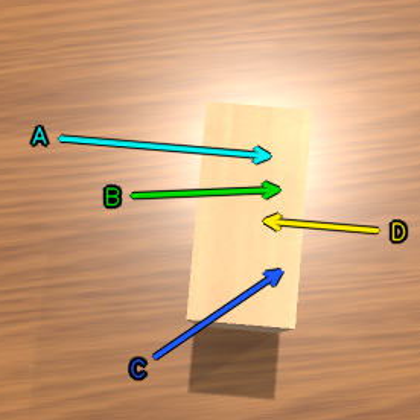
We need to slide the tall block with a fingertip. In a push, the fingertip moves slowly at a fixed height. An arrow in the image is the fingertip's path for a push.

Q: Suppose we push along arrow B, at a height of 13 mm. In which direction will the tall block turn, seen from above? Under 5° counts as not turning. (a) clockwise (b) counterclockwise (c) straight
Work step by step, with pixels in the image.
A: The push goes from (133, 195) to (277, 189).
In the image, it goes mostly right.
The center of mass is at (247, 233). Projected to the push's height, it's at (246, 242).
The push's line passes above the center of mass.
Pushing right, above the center of mass, turns it clockwise.
Answer: a
